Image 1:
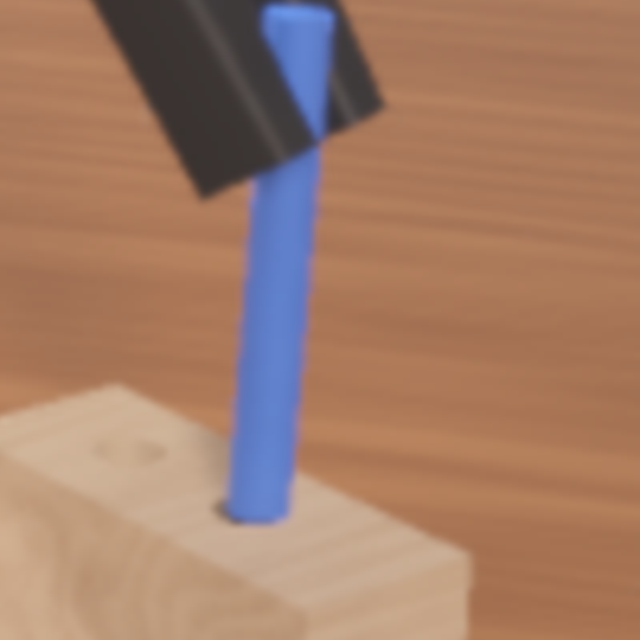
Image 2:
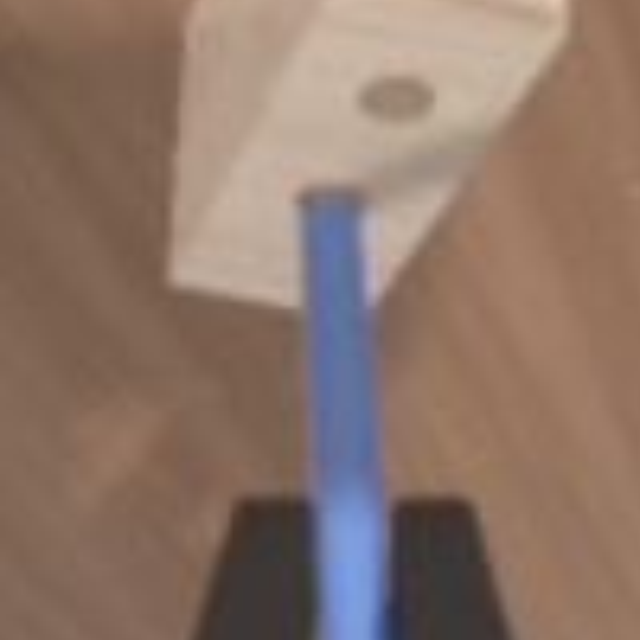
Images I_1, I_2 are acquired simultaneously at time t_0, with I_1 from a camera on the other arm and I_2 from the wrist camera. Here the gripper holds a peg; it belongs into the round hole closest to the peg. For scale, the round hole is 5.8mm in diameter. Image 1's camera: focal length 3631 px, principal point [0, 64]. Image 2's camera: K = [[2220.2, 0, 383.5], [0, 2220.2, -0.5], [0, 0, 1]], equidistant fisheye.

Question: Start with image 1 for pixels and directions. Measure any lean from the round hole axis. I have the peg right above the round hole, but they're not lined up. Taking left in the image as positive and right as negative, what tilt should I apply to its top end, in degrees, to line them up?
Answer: 2°
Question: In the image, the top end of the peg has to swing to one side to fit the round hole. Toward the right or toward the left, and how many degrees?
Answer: Toward the left, 2°
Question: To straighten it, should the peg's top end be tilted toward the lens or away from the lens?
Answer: Toward the lens, 3 degrees.
